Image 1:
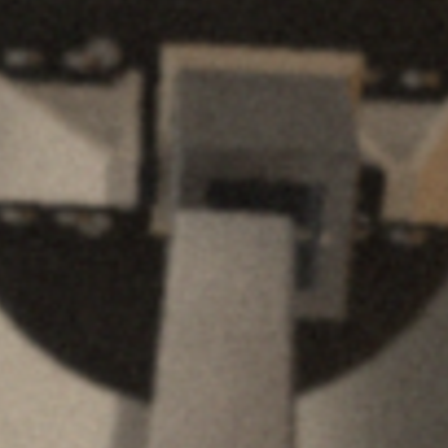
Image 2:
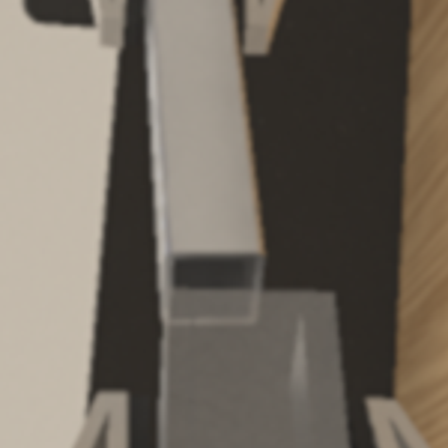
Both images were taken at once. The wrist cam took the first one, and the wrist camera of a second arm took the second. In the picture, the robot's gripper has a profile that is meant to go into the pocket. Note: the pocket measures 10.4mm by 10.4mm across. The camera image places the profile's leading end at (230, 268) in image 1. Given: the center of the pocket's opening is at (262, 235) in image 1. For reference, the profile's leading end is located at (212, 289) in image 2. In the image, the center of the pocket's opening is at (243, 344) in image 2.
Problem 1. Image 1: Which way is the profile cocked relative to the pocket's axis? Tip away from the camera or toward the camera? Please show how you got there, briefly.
If it were straight, the profile would be seen about 24° from end-on
It's seen about 22° from end-on
Its back end leans 24 - 22 = 2° toward the camera, so its tip points away from the camera
=> away
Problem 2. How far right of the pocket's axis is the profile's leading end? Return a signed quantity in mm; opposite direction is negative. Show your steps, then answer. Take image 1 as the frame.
Tip at (230, 268), pocket at (262, 235)
Gap along the axis ≈ 7.6 mm
Pushed straight in, it lands at (228, 234)
Its miss has a component of 33.5 px left
Scale that way ≈ 11.34 px/mm
Offset = 33.5 / 11.34 = 3.0 mm
=> -3.0
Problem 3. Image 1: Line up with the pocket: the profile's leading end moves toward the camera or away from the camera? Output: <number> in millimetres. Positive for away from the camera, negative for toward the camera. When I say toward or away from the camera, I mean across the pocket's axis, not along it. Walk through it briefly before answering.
Image 1: tip at (230, 268), pocket at (262, 235)
Image 2: tip at (212, 289), pocket at (243, 344)
Let g be the gap along the axis, d the offset away from image 1's camera, and s the offset to the right in image 1
s ≈ -3.0 mm
In image 1 it looks 2.6 mm out along the axis: 0.39 g + 0.92 d + 0.02 s = 2.6
In image 2 it looks 5.8 mm out along the axis: 0.73 g + 0.66 d - 0.16 s = 5.8
Solving: g = 7.6 mm, d = -0.3 mm
=> 0.3
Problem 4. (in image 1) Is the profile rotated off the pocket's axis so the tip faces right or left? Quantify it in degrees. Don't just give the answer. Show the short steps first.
Tip at (230, 268)
30 mm back along its center line: (222, 419)
If it were straight, that would be at (238, 429)
The difference has a component of 14.9 px left
At about 13.6 px/mm, that's 14.9 / 13.6 = 1.1 mm
Its back end leans asin(1.1 / 30) = 2° that way, so its tip points right
=> 2° right
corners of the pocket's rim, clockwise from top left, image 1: (207, 176), (327, 183), (316, 291), (199, 285)
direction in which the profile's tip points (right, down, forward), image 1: [0.07, -0.48, 0.88]
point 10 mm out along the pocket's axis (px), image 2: (240, 274)
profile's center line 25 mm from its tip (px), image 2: (198, 137)
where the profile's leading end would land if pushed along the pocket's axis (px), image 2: (213, 343)
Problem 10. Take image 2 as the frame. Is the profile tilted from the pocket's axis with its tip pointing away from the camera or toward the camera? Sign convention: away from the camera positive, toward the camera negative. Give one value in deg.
-1
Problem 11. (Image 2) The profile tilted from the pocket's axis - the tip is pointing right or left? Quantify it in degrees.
2° right
